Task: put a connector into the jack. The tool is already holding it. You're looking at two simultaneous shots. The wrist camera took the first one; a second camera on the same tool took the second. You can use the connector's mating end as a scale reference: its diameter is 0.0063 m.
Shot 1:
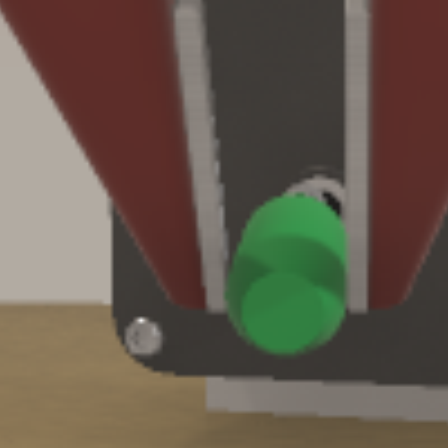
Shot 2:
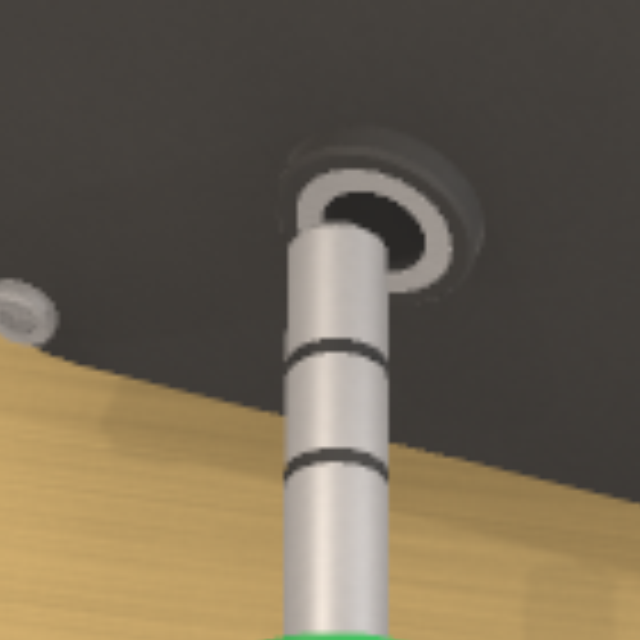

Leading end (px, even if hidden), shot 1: [303, 205]
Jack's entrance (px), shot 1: [320, 214]
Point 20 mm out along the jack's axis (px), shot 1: [273, 218]
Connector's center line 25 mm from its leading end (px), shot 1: [296, 239]
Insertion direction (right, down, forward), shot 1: [0.28, -0.11, 0.95]
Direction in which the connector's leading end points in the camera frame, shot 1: [0.00, -0.26, 0.96]
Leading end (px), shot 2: [337, 242]
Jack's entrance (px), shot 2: [373, 232]
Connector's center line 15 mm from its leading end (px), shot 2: [336, 451]
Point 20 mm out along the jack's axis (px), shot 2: [281, 471]
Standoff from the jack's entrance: 2.7 mm
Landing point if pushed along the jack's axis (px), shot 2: [349, 211]
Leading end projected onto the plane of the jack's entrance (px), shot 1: [309, 204]

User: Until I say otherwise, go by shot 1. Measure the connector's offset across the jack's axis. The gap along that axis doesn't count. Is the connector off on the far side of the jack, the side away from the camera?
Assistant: Yes

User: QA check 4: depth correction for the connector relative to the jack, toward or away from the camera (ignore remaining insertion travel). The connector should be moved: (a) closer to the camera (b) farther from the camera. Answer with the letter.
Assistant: a

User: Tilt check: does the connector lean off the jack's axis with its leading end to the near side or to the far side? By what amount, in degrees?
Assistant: Far side, 16 degrees

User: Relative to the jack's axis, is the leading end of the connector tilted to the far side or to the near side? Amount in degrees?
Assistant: Far side, 16 degrees

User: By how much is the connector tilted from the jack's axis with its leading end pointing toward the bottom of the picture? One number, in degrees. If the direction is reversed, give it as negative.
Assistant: -10

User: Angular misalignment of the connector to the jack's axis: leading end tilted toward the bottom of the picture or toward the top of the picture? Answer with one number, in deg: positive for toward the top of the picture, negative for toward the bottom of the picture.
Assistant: 10

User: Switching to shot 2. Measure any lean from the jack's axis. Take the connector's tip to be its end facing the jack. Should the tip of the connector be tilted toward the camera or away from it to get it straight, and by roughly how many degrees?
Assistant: Away from the camera, 4°

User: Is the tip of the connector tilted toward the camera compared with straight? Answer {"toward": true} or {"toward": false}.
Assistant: {"toward": true}
